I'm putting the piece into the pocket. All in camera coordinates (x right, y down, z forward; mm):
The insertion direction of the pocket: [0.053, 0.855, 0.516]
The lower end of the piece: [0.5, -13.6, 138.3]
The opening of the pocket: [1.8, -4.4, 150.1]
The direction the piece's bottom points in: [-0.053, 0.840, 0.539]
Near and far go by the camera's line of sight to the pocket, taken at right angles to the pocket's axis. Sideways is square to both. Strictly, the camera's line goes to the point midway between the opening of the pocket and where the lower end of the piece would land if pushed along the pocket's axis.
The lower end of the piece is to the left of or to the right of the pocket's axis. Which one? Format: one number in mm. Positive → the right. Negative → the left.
-0.6

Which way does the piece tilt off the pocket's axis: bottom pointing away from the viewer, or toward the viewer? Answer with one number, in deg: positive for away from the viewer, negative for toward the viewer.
2

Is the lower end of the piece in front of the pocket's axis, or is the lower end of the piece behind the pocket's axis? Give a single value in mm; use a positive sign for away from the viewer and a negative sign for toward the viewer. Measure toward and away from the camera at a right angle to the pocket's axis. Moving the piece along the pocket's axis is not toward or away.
-5.4

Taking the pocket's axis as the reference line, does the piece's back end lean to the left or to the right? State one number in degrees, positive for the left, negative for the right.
-6
